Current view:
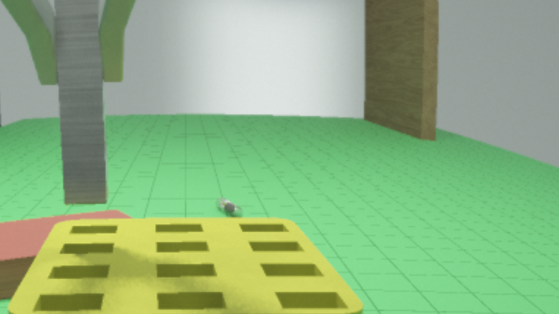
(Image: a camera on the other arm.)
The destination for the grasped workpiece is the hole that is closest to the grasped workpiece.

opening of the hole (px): x=87, y=248
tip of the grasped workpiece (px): x=86, y=201
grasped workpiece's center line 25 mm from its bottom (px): x=84, y=144
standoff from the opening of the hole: 20.1 mm
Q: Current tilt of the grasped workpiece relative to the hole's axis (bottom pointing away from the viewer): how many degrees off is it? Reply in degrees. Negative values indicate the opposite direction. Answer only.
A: 0
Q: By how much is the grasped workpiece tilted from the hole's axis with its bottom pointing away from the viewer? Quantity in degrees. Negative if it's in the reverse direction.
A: 0
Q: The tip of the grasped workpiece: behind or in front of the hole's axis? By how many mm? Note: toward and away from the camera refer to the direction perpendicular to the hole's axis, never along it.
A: Hard to tell from this view: somewhere between 0.0 mm and 11.0 mm behind. A closer look or another angle would help.
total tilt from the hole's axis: 0°
